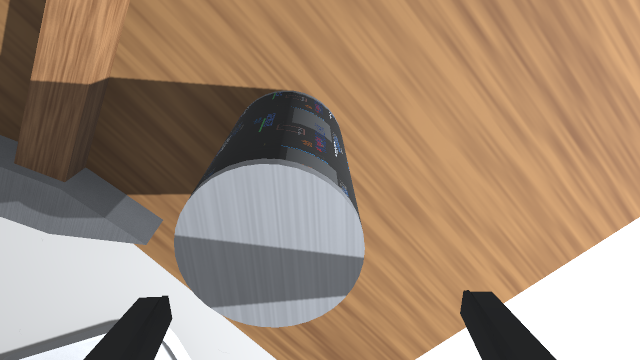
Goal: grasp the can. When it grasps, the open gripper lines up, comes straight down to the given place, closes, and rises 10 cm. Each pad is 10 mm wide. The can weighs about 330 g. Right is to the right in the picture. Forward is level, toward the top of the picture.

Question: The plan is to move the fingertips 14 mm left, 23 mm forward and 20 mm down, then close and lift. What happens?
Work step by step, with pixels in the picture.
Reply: Open fingertips: (139, 218) and (412, 213)
Their height above the table: 115 mm
Way in: clear.
The fingers overlap it by 7 mm from their tips.
Width at the pads: 64 mm
Once gripped, the pads press on it about 15° from head-on.
Weight: about 330 g
Center of mass: (281, 183), 11 mm horizontally from the middle of where it's gripped
The pads can hold that.
Answer: It's held firmly, and lifts cleanly.
